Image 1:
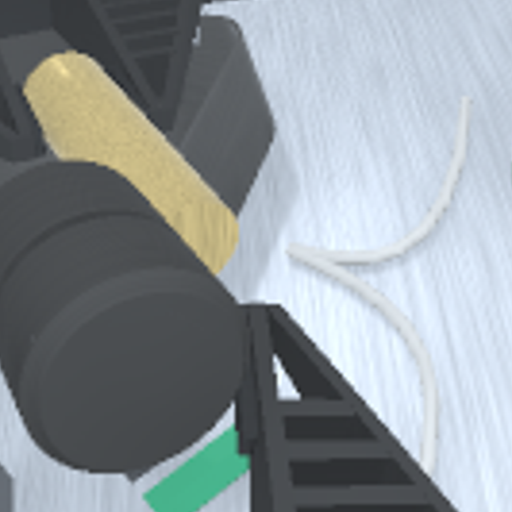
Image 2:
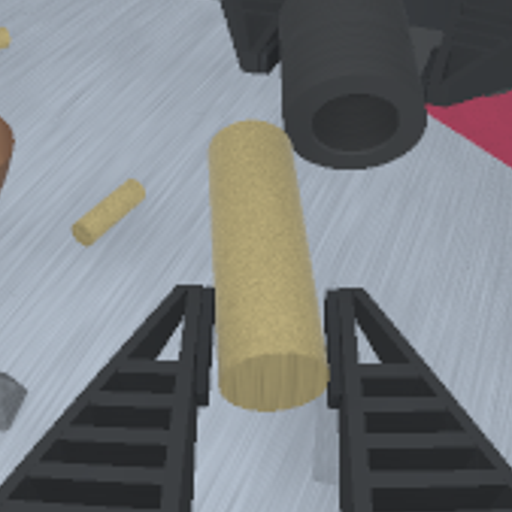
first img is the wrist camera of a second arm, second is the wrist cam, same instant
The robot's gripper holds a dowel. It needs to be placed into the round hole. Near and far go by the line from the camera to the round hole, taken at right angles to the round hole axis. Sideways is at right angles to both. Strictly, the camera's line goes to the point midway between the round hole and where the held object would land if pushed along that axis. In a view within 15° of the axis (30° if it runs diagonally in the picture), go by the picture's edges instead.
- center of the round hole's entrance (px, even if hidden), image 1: (60, 252)
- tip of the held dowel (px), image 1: (191, 249)
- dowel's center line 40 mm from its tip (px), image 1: (67, 96)
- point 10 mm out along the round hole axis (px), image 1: (37, 215)
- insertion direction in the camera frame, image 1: [0.32, 0.49, -0.81]
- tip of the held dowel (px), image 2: (250, 153)
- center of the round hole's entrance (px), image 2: (355, 125)
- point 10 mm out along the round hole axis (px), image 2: (361, 178)
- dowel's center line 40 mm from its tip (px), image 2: (273, 373)
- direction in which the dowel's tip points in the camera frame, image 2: [-0.09, -0.77, 0.63]
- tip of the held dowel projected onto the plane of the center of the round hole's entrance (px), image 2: (250, 146)
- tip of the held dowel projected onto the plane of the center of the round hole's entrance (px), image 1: (195, 255)
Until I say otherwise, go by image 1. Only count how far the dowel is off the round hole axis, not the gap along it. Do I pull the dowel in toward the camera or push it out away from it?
Pull it in toward the camera, 11.6 mm.
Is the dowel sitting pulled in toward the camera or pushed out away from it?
Pushed out away from the camera, 11.6 mm.
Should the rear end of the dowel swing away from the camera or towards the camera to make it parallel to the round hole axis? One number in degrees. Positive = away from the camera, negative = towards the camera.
11
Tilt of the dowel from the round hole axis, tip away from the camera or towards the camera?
away
